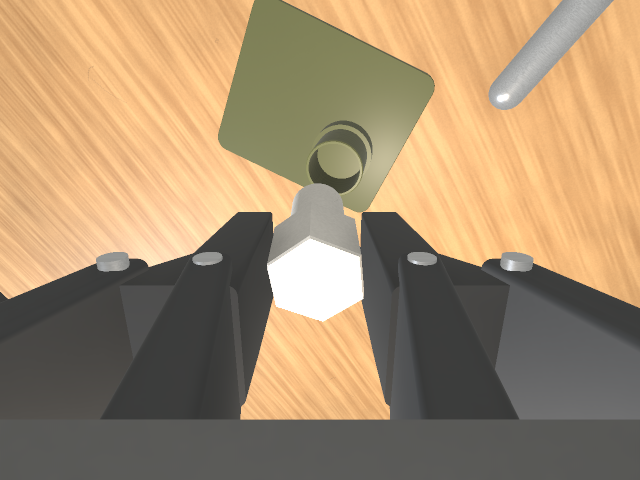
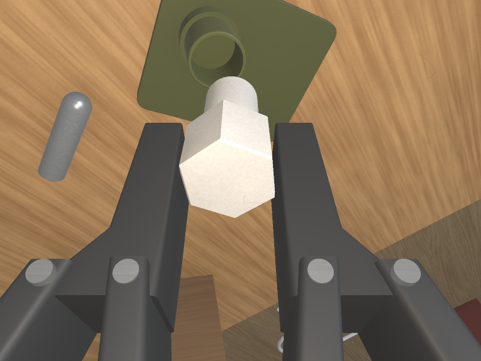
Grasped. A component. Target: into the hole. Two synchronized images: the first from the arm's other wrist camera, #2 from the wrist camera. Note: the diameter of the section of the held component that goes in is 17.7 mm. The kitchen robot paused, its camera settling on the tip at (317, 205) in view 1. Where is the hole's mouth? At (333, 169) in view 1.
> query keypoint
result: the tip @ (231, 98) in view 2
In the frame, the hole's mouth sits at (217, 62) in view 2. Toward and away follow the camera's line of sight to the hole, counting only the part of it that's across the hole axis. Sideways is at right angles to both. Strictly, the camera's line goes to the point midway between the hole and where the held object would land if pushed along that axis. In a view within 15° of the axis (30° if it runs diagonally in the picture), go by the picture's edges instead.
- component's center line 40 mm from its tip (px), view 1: (316, 269)
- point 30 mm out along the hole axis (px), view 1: (320, 196)
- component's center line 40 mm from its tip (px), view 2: (229, 169)
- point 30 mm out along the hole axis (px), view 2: (229, 94)
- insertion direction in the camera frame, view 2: [-0.19, -0.64, 0.75]
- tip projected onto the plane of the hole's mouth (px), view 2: (217, 59)
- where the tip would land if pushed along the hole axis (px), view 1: (333, 172)

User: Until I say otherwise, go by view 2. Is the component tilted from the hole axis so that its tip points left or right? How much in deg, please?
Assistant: right, 10°

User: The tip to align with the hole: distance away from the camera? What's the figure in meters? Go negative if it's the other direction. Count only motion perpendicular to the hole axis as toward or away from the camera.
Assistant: 0.0011

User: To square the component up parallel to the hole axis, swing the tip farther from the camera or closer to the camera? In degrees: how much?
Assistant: closer, 4°

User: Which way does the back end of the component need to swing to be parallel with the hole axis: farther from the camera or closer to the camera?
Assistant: farther
